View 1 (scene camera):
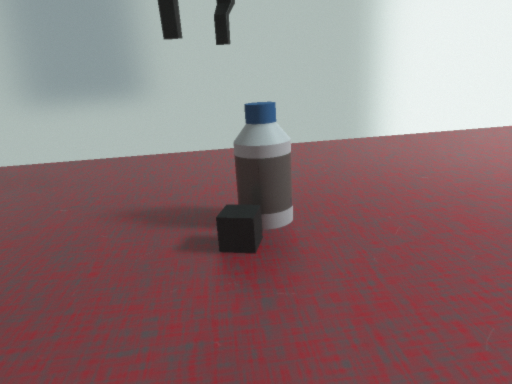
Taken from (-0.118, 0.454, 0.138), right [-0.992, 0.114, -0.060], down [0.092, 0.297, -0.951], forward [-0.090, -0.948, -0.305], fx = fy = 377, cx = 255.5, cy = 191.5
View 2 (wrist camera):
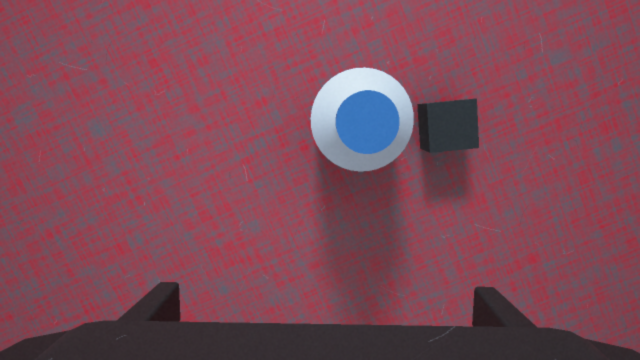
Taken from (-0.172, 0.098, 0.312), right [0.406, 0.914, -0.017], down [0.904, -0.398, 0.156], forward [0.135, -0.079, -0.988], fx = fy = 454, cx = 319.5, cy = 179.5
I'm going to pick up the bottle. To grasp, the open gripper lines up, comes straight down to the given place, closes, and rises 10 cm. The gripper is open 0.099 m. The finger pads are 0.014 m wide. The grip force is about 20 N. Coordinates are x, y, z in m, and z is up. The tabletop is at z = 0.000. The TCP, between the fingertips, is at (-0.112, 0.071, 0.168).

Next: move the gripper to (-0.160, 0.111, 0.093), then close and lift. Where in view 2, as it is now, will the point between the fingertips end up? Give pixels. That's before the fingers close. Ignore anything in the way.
(361, 119)

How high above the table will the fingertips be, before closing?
0.093 m

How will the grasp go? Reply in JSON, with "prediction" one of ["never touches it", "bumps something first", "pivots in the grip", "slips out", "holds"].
{"prediction": "holds"}
